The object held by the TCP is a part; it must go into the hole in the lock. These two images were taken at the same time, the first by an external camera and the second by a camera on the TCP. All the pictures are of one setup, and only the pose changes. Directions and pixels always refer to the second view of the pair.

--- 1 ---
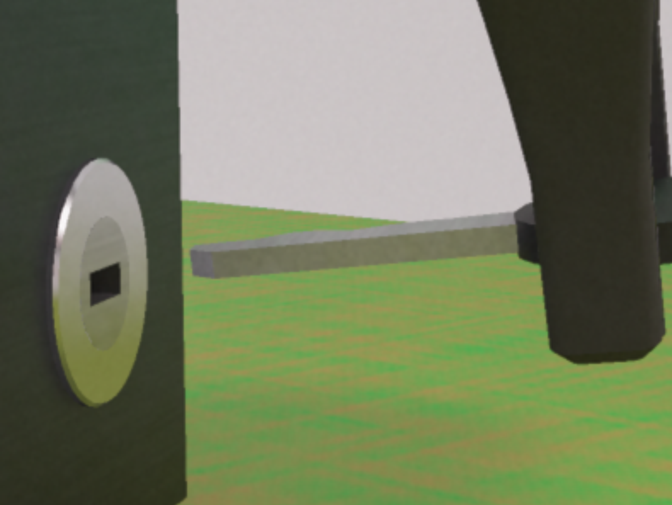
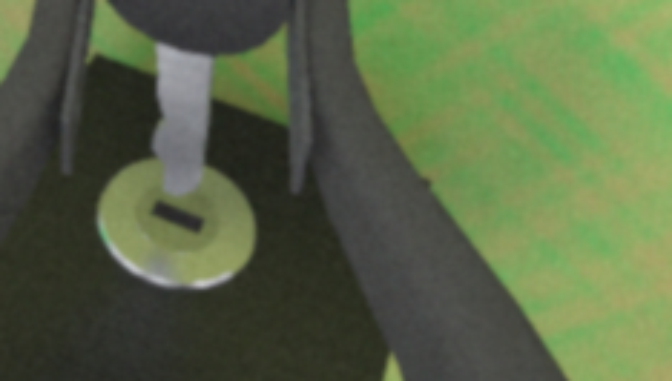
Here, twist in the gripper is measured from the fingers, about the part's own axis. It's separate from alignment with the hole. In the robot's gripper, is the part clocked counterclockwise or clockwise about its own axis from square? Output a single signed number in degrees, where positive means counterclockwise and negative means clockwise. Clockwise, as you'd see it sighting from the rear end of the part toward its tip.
-14.7

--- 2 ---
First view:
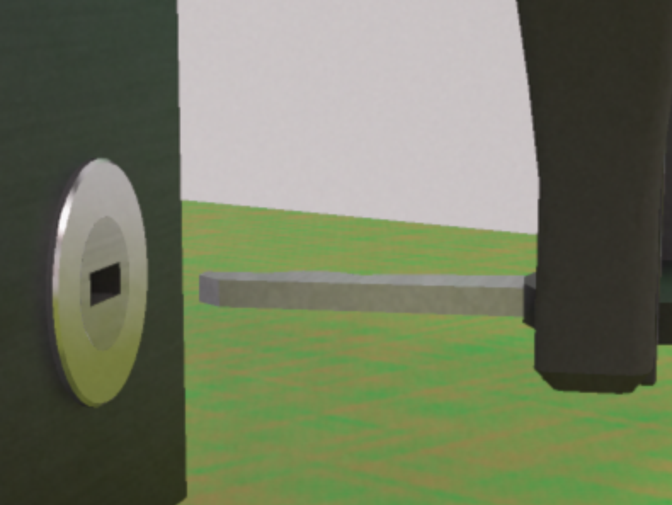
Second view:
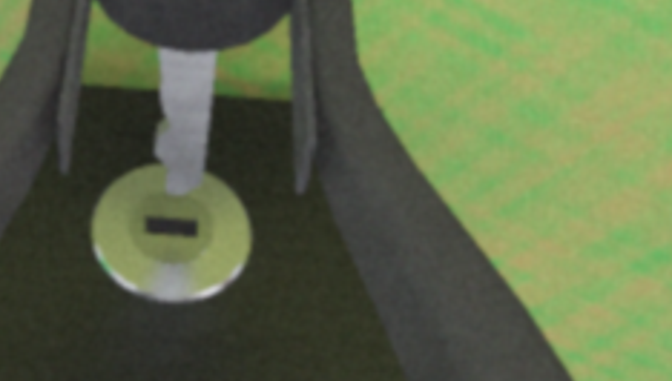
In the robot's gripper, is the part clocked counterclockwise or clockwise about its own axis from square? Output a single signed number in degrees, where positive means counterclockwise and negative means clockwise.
0.0

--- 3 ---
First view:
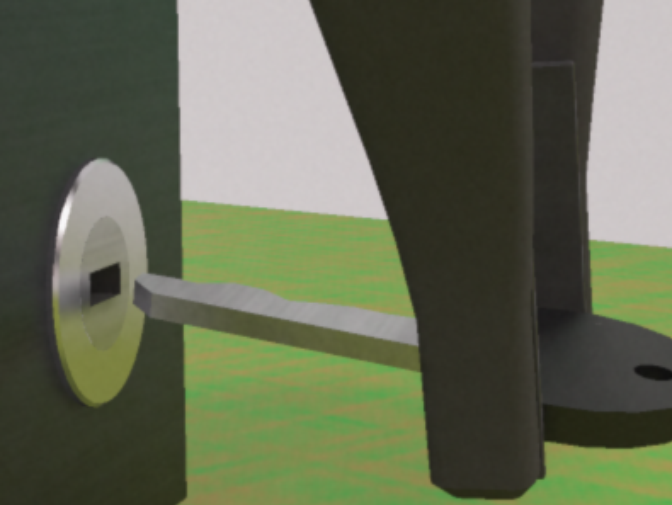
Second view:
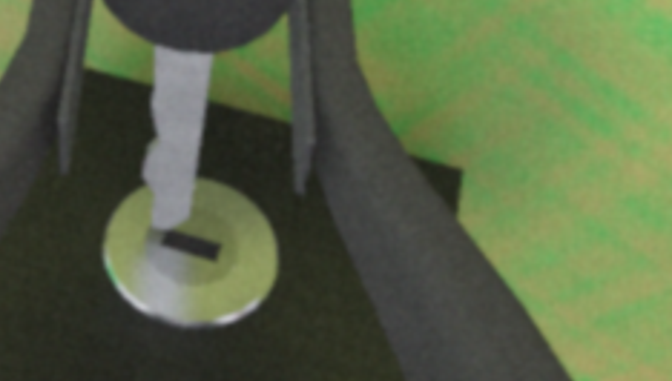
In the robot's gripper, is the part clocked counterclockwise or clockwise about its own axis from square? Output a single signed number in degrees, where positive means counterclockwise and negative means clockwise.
-4.7
